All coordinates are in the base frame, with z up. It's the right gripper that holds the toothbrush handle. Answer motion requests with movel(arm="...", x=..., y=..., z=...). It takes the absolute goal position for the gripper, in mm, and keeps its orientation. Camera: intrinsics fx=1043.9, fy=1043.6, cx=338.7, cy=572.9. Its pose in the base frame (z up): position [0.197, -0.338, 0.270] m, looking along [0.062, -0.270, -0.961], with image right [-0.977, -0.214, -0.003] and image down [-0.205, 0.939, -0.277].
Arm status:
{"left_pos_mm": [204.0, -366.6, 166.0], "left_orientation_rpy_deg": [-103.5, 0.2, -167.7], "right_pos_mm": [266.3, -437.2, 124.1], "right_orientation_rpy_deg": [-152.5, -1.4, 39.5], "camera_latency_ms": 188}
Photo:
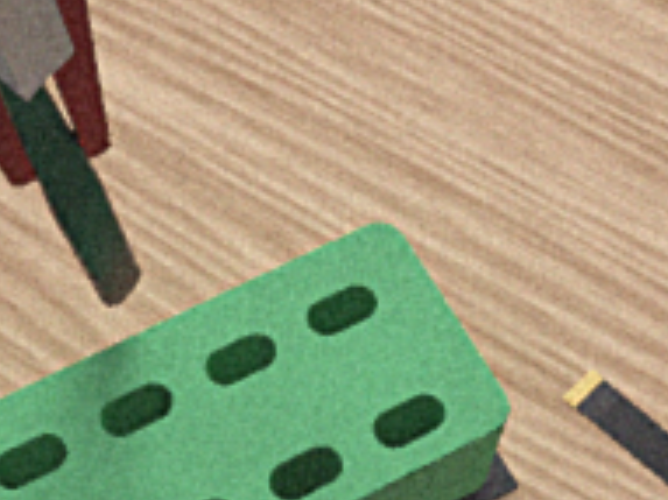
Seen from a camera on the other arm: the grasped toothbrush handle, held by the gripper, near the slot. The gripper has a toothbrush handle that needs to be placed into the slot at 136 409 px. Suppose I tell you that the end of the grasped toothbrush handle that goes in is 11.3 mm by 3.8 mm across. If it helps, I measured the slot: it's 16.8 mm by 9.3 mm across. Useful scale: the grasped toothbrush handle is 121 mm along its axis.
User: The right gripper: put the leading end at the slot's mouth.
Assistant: movel(arm="right", x=256.8, y=-411.3, z=121.9)
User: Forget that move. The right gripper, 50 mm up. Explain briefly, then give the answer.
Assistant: Now at [266.3, -437.2, 124.1]
Move by [0.0, 0.0, 50.0]
x: 266.3 + 0.0 = 266.3
y: -437.2 + 0.0 = -437.2
z: 124.1 + 50.0 = 174.1
Final answer: movel(arm="right", x=266.3, y=-437.2, z=174.1)
